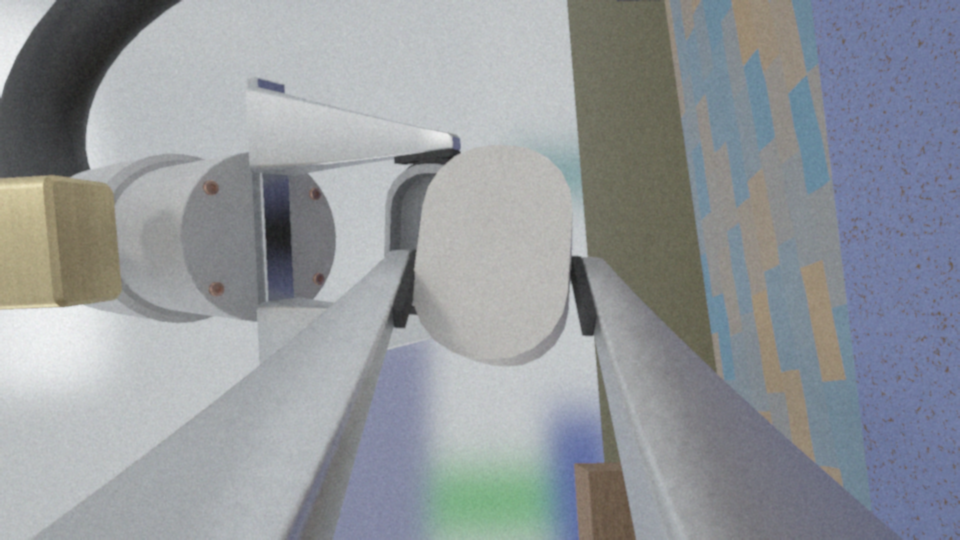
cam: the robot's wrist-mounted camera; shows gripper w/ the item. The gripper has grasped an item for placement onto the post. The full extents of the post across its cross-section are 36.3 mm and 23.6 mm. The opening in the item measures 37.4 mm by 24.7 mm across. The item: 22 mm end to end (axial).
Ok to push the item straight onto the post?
No. Swing the item's rear end 4° right and 20° toward the bottom of the picture, pivoting on its leading end. Move the item 19.8 mm left and 7.6 mm toward the top of the picture. Then push it straight on.

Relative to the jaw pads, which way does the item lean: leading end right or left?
Right

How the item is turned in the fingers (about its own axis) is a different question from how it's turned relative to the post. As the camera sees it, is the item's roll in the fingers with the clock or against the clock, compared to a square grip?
with the clock

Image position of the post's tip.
(430, 237)

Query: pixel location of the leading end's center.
(506, 273)

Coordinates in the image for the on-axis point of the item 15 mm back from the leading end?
(496, 256)

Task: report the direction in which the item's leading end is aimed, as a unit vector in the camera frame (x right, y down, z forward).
[0.17, 0.24, 0.96]

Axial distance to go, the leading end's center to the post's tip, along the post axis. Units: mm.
Unclear from nearly end-on: about 8 to 23 mm. A look from the side would help.

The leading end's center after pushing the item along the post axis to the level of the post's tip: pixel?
(508, 268)
